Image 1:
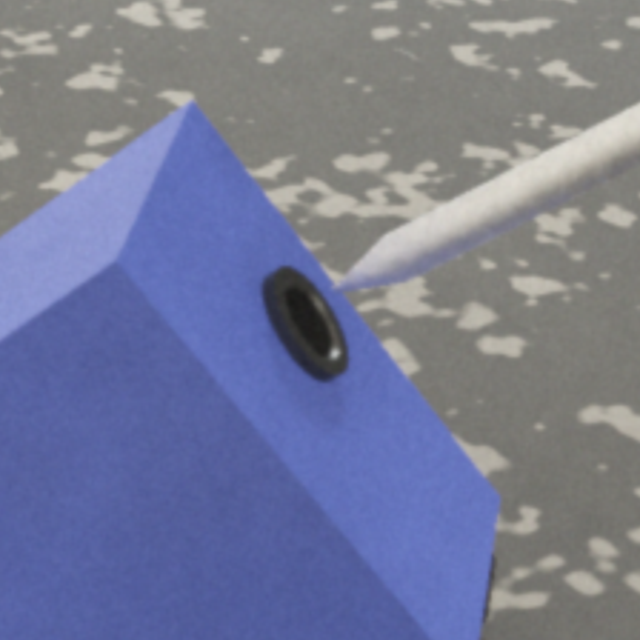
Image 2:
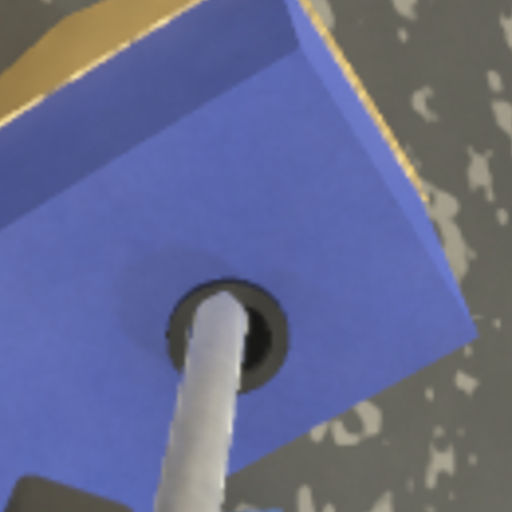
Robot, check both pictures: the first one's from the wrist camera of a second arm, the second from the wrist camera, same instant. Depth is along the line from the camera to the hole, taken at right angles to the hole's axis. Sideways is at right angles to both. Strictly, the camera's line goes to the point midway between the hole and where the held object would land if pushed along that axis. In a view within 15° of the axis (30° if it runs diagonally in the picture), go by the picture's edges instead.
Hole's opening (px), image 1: [312, 320]
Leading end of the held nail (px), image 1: [335, 289]
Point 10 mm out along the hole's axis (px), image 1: [402, 263]
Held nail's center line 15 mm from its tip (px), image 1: [485, 213]
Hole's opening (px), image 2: [228, 340]
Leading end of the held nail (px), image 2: [225, 294]
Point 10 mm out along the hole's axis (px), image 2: [233, 390]
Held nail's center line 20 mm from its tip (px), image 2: [208, 387]
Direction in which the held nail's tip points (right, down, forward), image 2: [0.10, -0.49, 0.86]
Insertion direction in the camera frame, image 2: [-0.01, -0.54, 0.84]
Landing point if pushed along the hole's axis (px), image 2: [222, 266]
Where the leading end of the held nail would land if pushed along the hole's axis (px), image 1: [278, 326]
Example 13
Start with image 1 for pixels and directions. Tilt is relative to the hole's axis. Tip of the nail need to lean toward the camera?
Yes
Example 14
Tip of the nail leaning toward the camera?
No
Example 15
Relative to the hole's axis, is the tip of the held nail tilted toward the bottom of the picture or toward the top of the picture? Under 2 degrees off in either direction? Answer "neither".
Up
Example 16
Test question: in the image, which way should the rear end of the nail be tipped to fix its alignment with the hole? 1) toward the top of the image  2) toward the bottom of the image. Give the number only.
1
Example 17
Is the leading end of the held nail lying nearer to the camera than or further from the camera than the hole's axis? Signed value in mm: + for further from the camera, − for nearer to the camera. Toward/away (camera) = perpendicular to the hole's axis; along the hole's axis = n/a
-7
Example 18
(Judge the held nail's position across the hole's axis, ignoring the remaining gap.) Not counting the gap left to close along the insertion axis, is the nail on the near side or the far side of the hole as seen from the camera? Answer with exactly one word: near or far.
near
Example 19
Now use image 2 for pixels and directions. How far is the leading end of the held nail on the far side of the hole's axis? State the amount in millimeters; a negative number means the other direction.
-7
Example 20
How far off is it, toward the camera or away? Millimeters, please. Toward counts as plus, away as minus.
+7 mm
